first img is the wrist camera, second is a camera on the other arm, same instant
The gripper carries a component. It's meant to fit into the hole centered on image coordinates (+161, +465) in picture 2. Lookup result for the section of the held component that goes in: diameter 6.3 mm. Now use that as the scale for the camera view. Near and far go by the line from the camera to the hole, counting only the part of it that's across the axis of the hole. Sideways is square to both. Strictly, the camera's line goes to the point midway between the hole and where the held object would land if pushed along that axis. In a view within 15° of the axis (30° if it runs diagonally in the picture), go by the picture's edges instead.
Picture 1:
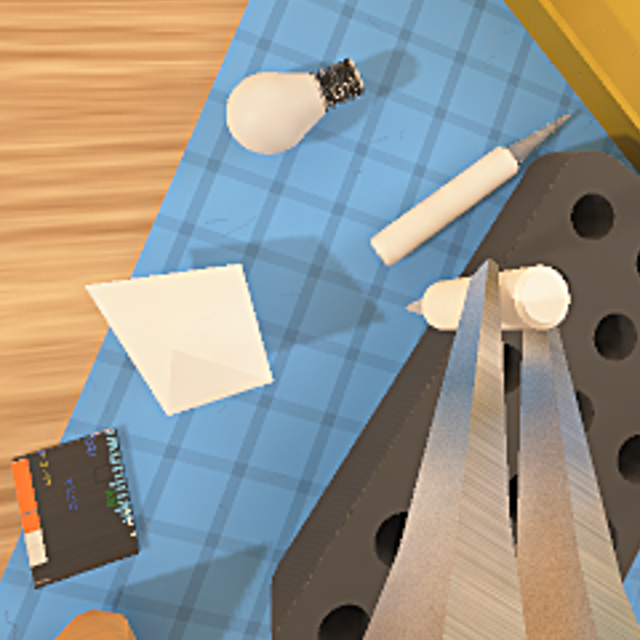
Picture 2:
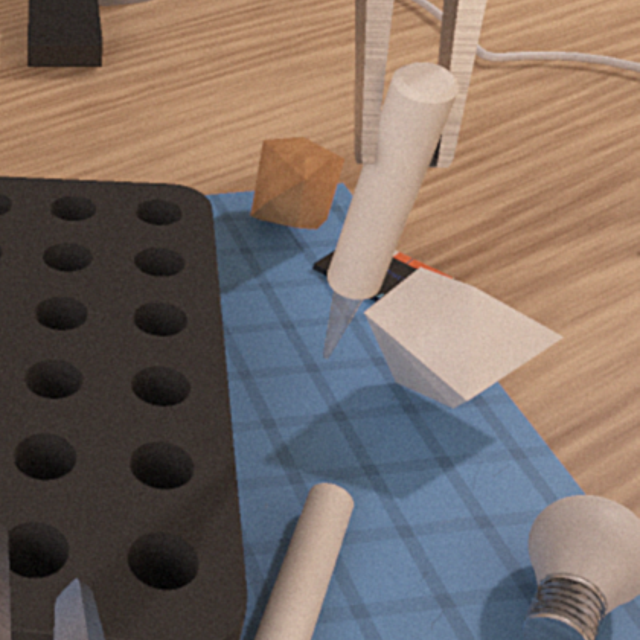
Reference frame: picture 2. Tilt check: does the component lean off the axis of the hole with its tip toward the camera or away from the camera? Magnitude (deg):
Away, 12°
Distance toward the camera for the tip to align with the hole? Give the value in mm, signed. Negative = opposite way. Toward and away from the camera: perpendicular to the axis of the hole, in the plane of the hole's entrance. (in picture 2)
28.7
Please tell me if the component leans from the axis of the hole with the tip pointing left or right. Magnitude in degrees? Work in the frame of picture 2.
Left, 3°
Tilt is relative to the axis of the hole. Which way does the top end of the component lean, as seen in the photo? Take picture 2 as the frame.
Right
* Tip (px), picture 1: (409, 307)
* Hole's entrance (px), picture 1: (548, 290)
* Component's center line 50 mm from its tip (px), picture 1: (491, 301)
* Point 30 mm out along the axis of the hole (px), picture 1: (595, 311)
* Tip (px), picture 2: (325, 356)
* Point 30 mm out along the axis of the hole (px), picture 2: (175, 351)
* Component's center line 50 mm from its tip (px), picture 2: (390, 180)
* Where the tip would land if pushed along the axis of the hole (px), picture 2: (315, 398)
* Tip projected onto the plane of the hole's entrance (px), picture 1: (400, 299)
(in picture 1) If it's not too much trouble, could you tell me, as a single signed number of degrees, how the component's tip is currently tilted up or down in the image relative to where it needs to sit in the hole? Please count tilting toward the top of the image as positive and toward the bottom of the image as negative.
-13°
